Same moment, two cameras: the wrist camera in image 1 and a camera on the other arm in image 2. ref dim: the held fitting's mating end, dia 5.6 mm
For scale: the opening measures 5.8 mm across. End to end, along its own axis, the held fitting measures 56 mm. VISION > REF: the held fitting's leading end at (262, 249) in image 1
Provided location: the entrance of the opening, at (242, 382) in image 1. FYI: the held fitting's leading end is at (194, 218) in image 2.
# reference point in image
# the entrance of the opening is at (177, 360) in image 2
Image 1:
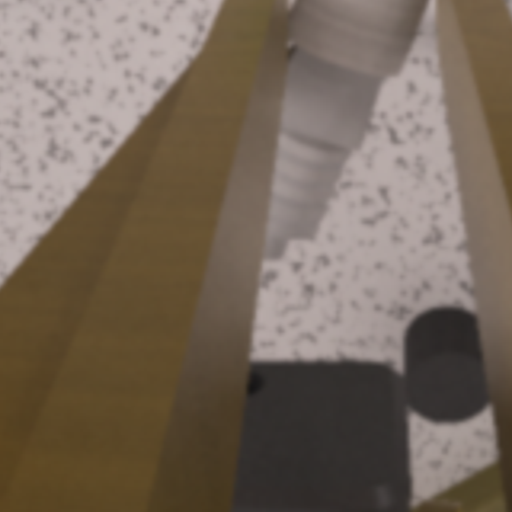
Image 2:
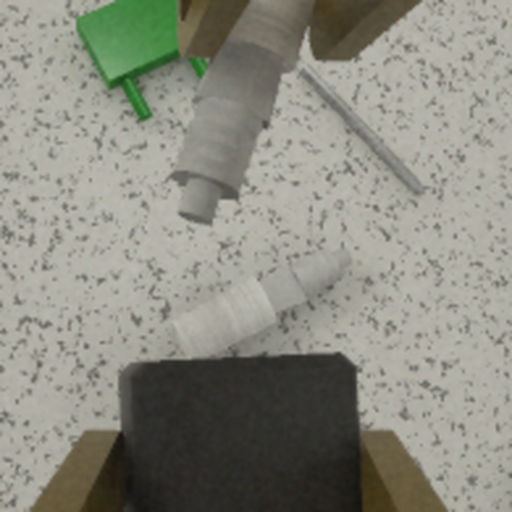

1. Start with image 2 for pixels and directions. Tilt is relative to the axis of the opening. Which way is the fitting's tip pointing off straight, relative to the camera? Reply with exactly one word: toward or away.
toward

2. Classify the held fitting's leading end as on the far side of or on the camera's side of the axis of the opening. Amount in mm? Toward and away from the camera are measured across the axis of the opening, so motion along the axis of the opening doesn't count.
1.2 mm to the far side

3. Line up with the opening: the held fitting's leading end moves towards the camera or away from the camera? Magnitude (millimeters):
1.2 mm towards

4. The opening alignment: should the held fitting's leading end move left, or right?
Left

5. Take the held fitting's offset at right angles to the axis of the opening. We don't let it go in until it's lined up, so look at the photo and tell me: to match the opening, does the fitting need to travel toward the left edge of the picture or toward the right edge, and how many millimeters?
Toward the left edge, 3.5 mm

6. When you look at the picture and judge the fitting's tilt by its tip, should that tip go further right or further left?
The tip should go further right.

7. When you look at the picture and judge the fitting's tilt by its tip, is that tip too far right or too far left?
The tip is too far left.
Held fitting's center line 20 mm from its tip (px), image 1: (316, 114)
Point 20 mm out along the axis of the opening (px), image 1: (233, 260)
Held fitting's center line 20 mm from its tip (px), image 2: (234, 101)
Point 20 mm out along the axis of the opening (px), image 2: (171, 227)
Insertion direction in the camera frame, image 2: [0.05, 1.00, -0.08]
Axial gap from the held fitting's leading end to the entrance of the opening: 21.3 mm
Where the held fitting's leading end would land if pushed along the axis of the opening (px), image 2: (200, 359)
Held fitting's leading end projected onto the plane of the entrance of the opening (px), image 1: (270, 380)
